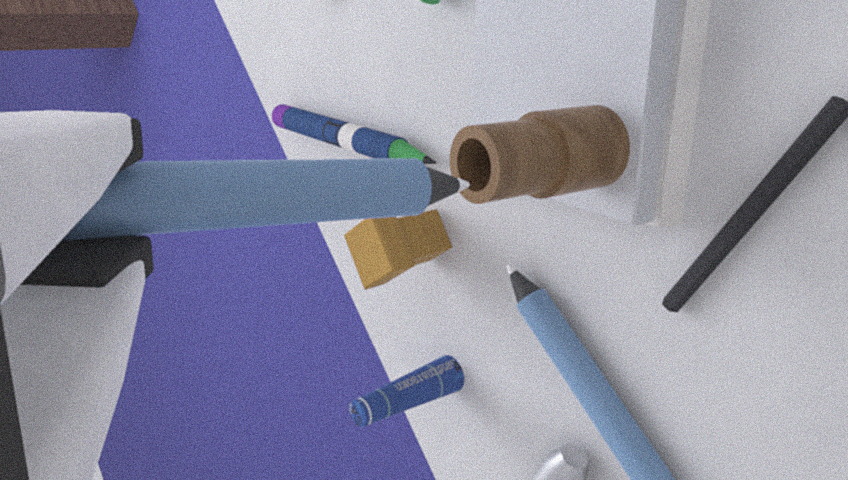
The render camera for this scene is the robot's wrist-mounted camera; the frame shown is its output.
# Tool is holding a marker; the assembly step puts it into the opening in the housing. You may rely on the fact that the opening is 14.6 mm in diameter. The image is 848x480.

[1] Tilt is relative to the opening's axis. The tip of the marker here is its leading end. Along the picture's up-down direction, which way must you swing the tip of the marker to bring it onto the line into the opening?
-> Upward

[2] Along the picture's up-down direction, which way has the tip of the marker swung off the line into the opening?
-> Downward

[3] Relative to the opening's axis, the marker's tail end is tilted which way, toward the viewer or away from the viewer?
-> Toward

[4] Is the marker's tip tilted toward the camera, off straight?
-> No.

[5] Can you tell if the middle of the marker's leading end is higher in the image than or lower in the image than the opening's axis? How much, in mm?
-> Lower, 5 mm

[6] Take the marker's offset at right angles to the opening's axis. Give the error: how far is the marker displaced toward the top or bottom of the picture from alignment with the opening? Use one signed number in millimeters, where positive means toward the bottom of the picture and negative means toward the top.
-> +5 mm

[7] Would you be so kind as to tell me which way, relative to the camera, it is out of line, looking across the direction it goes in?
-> Toward the camera

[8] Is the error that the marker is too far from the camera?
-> No
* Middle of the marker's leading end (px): [467, 184]
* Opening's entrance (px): [473, 165]
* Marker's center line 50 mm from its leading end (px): [270, 192]
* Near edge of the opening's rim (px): [490, 162]
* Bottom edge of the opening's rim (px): [477, 191]
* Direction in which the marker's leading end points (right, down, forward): [0.80, -0.08, 0.60]
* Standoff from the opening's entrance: 18 mm
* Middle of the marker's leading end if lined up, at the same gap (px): [419, 173]
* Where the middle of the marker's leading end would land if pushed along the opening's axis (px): [523, 174]
